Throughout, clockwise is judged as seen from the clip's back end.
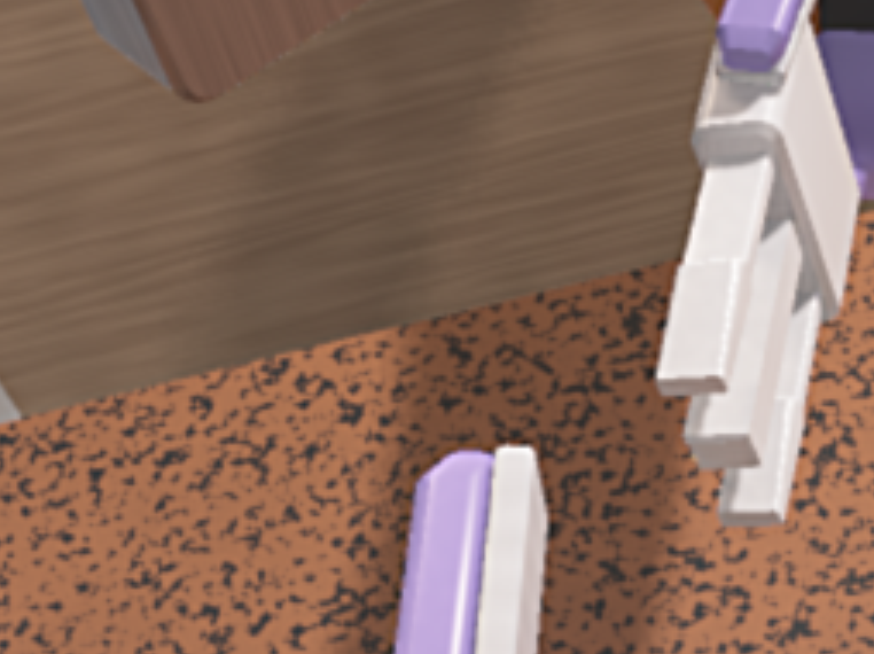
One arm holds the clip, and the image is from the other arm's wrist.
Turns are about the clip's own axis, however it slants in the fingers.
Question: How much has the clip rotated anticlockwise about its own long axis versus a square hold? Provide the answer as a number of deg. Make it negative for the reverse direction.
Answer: -10

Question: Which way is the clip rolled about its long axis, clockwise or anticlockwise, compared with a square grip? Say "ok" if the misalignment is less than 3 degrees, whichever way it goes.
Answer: Clockwise
